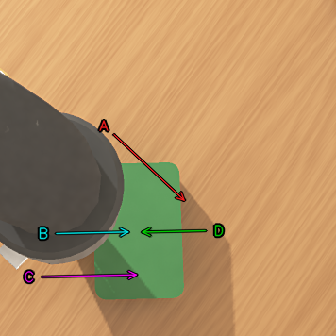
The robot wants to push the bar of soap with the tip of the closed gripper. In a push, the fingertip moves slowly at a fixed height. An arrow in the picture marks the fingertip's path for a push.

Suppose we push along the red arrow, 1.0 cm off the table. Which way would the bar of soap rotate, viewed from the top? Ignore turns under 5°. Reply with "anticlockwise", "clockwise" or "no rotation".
clockwise
